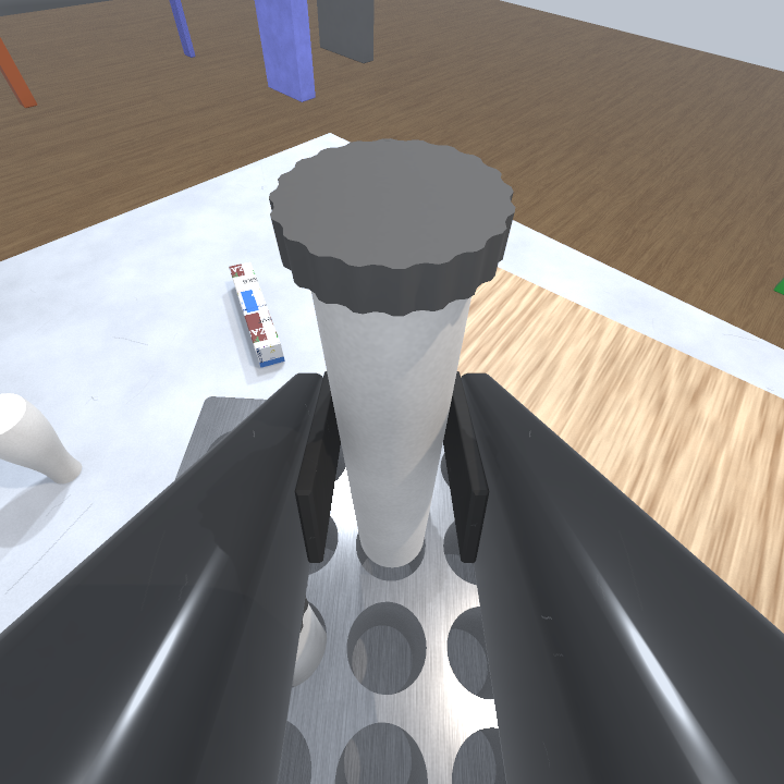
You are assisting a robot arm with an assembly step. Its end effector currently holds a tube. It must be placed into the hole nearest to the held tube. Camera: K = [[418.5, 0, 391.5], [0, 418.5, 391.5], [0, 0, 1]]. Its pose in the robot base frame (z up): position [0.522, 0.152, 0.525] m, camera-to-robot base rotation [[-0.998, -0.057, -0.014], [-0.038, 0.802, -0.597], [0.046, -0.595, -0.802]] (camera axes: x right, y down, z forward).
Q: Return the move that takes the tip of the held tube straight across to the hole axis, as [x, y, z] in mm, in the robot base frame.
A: [0.0, 0.2, 0.0]
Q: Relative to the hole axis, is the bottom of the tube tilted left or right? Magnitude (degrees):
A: right, 3°
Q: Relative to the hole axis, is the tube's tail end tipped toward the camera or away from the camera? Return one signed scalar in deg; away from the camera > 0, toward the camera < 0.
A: 0
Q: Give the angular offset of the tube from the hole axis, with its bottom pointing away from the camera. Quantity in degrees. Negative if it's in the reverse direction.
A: 0
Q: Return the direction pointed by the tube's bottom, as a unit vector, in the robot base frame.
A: [-0.05, 0.00, -1.00]
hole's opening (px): (390, 543)
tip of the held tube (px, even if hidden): (391, 534)
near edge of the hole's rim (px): (385, 580)
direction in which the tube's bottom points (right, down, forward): [0.00, 0.60, 0.80]
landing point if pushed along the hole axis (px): (390, 543)
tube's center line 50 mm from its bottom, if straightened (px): (401, 466)
